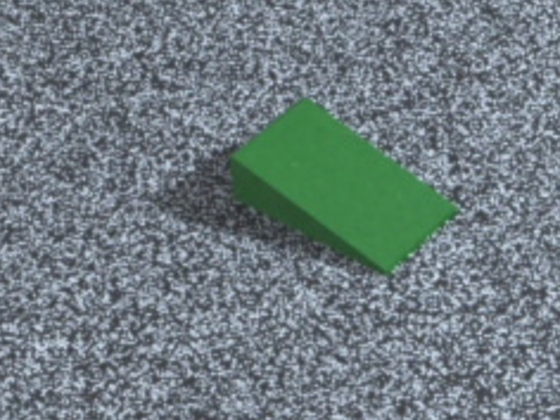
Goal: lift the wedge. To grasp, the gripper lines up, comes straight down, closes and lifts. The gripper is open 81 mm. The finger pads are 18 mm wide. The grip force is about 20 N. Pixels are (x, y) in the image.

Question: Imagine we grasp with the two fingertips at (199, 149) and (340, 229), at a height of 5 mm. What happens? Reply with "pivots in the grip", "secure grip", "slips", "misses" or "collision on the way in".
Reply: collision on the way in
